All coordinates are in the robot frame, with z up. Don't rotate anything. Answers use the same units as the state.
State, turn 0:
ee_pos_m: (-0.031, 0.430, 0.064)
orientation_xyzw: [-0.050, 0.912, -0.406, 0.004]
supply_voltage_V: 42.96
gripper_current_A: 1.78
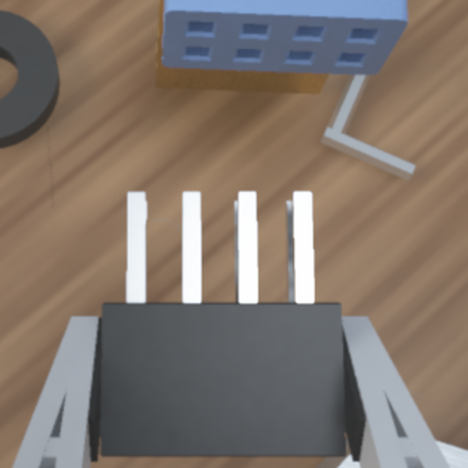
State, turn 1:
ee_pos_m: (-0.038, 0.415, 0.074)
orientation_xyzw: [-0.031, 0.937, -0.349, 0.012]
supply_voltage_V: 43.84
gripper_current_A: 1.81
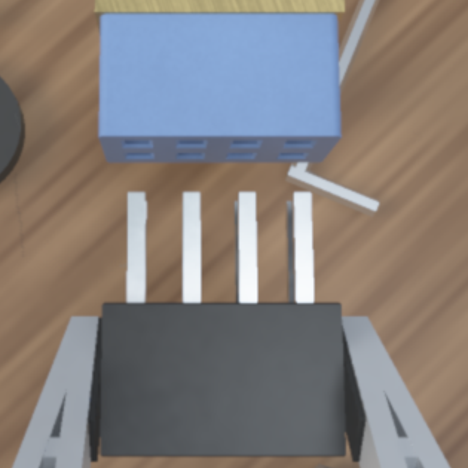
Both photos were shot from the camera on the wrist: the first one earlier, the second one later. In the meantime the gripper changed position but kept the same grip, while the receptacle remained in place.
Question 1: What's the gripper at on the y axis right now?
0.415
